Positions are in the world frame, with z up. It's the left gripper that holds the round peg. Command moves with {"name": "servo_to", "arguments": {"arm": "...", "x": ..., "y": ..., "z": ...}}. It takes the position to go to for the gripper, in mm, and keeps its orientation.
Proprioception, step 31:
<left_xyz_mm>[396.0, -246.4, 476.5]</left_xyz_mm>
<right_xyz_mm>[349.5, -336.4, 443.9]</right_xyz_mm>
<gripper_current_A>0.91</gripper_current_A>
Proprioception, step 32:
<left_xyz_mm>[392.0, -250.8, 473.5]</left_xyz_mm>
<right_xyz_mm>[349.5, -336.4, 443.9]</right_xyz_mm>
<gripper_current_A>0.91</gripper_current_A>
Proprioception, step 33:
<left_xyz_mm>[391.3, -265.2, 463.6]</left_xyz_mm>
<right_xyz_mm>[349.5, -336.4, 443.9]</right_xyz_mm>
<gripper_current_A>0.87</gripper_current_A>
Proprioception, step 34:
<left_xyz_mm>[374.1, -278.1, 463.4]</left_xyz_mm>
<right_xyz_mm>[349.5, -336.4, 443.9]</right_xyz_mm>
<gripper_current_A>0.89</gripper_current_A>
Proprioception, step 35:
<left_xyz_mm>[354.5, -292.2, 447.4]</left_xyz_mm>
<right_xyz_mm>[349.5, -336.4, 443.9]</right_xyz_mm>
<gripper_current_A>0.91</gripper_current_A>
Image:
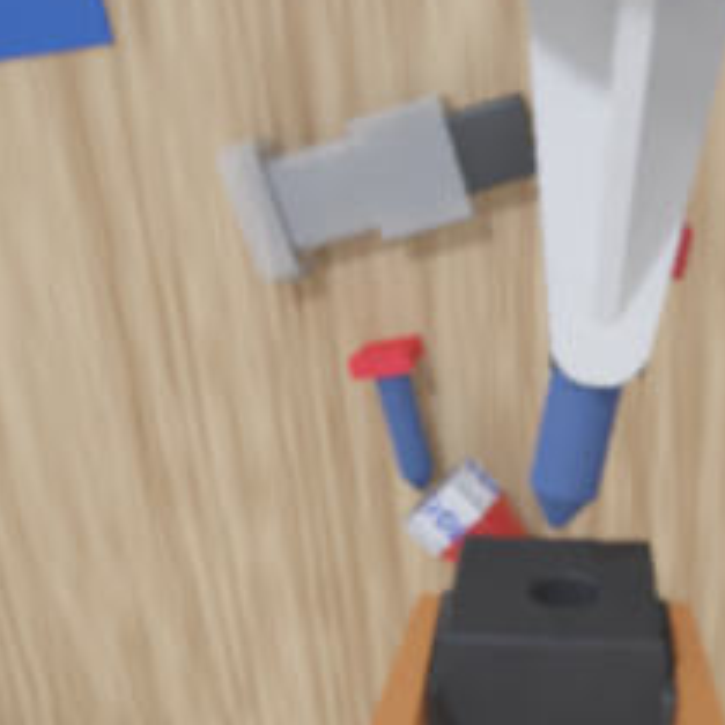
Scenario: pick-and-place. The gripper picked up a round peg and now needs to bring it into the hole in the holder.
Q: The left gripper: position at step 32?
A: [392.0, -250.8, 473.5]
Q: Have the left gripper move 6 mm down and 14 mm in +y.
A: {"name": "servo_to", "arguments": {"arm": "left", "x": 354.5, "y": -278.2, "z": 441.4}}
